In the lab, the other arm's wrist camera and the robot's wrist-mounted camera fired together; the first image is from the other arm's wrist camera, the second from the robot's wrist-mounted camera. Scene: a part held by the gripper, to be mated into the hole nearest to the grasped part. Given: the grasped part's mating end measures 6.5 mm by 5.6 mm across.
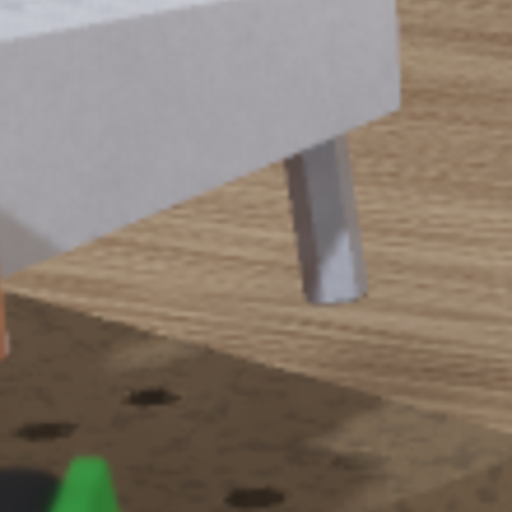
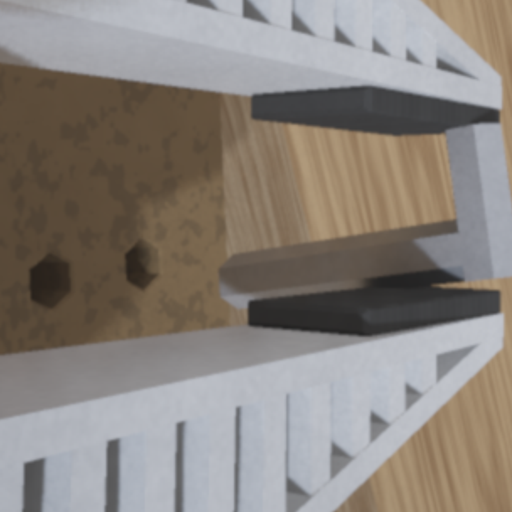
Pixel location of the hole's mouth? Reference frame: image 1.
(360,458)
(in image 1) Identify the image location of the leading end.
(337,300)
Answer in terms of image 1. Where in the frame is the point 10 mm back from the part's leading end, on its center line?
(323,202)
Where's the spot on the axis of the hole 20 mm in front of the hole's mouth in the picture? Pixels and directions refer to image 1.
(349,273)
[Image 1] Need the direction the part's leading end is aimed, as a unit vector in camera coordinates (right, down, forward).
[0.09, 0.94, 0.32]
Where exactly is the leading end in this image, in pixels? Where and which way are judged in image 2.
(233,281)
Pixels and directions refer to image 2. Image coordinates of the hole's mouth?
(144,264)
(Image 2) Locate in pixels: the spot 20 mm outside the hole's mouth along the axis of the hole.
(260,269)
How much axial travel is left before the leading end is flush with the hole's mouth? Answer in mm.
18.1 mm
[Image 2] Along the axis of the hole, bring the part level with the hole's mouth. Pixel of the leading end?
(127,275)
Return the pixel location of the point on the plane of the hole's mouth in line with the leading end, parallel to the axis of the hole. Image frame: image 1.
(347,468)
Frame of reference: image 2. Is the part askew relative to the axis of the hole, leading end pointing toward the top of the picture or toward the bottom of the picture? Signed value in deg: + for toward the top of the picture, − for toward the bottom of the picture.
-8
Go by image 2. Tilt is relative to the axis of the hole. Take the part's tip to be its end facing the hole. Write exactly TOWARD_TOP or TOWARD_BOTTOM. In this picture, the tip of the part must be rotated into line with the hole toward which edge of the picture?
TOWARD_TOP
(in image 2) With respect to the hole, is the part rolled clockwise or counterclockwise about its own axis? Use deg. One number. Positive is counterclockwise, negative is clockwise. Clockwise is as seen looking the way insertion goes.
-5
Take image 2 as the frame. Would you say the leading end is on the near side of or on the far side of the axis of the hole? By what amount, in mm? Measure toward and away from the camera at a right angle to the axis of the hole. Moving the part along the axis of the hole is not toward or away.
near side, 2.7 mm
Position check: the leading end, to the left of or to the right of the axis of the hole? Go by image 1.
left
